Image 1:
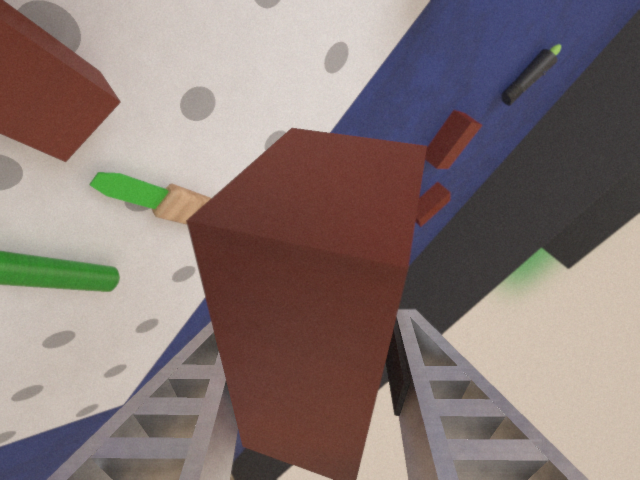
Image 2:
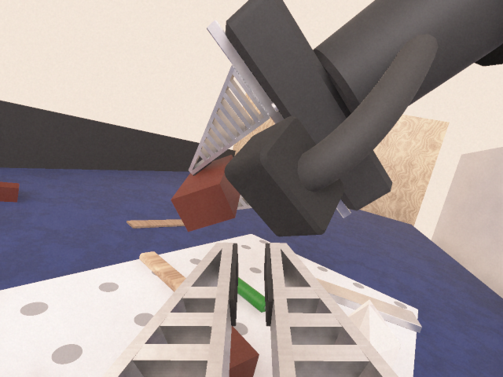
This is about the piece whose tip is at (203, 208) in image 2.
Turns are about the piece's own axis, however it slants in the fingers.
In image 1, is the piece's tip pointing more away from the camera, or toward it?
Toward
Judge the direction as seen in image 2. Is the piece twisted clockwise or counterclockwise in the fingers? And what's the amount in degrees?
Clockwise, 17 degrees
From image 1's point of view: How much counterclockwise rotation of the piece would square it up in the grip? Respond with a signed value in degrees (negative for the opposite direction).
17
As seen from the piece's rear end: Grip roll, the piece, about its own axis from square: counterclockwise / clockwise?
Counterclockwise
